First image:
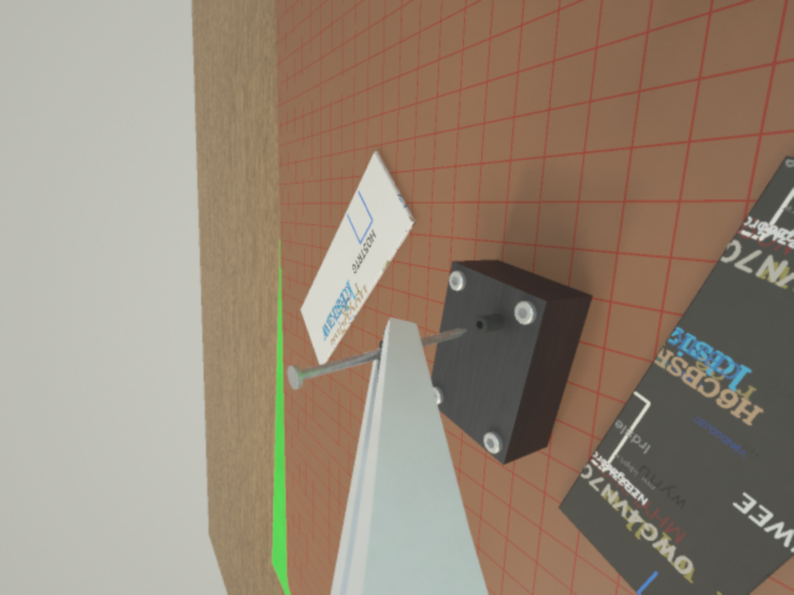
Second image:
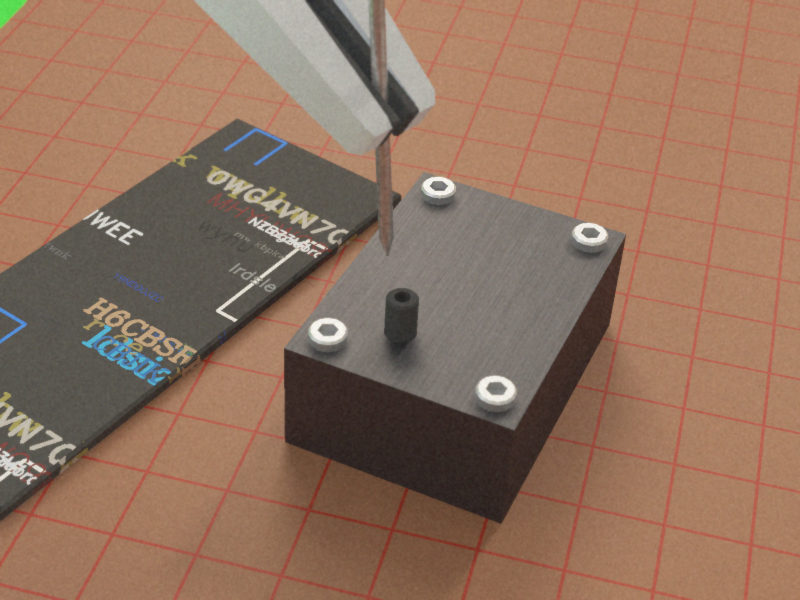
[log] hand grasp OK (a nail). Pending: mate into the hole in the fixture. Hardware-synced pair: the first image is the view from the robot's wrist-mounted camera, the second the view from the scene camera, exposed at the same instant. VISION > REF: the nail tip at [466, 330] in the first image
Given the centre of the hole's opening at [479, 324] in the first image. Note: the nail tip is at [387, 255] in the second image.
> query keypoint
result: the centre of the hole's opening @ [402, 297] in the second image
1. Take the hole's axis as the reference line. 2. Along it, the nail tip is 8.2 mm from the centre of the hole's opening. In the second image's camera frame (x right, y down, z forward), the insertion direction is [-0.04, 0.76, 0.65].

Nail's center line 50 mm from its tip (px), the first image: [317, 370]
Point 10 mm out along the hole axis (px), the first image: [455, 328]
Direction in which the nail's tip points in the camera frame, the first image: [0.78, -0.15, 0.61]
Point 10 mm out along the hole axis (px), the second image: [405, 250]
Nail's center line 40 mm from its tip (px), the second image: [377, 33]
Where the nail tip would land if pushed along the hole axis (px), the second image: [385, 293]
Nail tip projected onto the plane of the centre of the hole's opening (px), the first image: [486, 327]
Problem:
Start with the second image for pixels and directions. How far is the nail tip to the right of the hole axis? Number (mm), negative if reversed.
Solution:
-3
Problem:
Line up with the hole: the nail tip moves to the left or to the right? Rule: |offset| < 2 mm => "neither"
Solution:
Right
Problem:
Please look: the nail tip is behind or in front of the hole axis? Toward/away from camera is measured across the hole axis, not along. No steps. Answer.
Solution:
Behind
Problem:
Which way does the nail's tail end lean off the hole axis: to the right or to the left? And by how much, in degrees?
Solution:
Left, 4°
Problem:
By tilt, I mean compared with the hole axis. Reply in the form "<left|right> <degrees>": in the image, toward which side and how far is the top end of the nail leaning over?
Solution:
left 4
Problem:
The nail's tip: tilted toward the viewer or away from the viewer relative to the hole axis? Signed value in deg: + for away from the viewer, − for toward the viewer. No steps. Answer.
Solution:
-4
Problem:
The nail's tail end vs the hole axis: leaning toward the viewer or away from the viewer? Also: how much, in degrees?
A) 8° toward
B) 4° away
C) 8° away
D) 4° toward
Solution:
B
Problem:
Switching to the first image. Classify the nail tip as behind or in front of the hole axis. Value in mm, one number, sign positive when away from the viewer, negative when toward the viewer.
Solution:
-3
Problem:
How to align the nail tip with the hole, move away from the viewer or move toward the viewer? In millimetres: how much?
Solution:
Away, 3 mm
